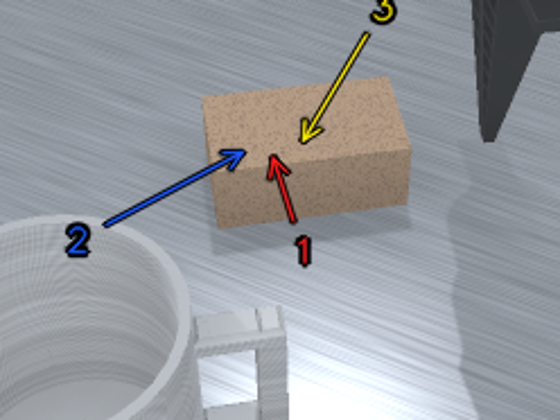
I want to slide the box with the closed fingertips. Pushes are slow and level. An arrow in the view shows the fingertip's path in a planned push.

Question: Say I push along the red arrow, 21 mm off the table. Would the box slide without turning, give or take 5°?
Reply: No.
